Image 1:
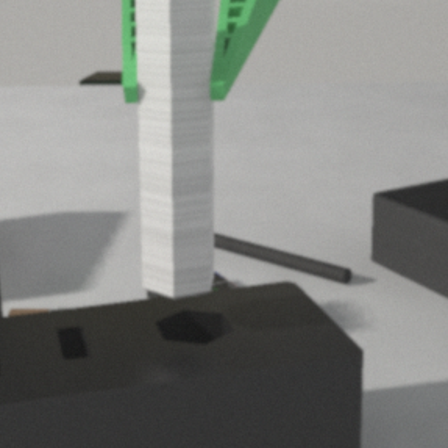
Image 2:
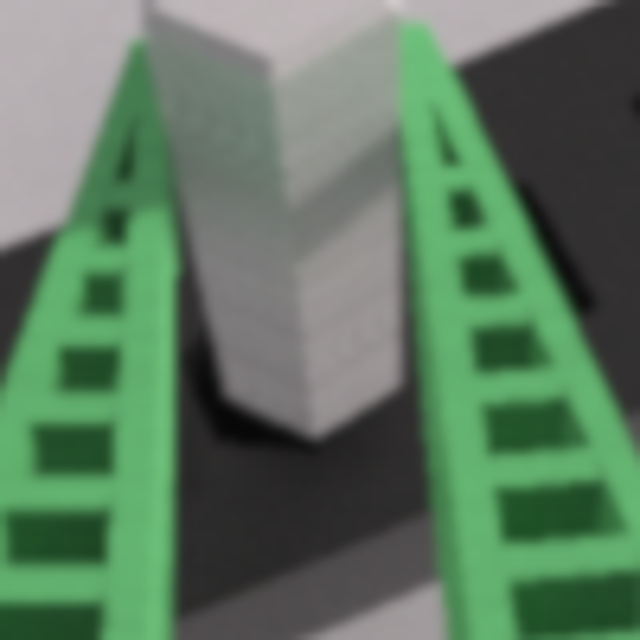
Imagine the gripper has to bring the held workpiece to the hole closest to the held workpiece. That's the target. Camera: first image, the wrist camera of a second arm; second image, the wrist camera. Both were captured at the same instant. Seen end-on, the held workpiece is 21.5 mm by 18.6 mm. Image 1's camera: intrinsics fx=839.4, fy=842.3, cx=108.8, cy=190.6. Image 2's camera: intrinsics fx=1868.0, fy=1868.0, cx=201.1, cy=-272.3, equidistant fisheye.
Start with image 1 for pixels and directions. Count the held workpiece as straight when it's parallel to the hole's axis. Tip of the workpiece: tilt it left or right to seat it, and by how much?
Right by 2°
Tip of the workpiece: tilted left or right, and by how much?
Left by 2°
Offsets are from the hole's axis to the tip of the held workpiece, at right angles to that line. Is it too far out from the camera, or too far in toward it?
Too far out from the camera, 3 mm.
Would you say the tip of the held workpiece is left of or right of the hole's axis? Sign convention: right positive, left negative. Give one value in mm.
-4
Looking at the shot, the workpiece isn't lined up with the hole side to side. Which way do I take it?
Right
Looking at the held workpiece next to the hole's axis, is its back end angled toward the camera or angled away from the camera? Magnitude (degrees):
1 deg toward
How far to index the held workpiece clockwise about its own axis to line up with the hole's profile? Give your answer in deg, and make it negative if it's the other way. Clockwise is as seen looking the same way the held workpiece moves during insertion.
-22
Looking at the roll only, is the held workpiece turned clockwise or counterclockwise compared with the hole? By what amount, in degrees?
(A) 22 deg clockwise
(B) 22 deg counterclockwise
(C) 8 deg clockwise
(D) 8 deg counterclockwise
A
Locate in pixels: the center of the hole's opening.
[194, 326]
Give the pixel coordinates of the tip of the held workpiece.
[178, 285]
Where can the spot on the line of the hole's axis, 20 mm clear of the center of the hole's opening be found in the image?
[191, 259]
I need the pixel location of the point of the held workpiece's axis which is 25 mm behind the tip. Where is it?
[177, 200]
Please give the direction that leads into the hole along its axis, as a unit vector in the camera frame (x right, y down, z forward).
[0.06, 0.96, 0.28]
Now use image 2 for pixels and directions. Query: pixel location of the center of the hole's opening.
[275, 369]
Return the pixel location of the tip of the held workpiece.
[311, 350]
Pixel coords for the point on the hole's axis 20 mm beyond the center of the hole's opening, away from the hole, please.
[270, 306]
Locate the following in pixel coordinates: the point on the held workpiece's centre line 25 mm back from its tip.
[301, 262]
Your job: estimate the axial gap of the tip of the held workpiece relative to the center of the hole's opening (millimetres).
11
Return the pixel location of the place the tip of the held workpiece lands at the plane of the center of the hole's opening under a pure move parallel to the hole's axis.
[312, 383]
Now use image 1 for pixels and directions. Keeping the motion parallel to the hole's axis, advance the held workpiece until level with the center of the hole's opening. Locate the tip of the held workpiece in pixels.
[180, 322]
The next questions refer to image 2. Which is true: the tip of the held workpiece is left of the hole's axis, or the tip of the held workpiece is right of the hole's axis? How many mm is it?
4 mm right
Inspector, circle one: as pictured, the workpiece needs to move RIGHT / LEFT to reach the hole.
Left
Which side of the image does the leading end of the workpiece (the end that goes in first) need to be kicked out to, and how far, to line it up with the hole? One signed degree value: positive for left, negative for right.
2°
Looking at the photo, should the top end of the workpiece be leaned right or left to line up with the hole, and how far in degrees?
Right, 2°
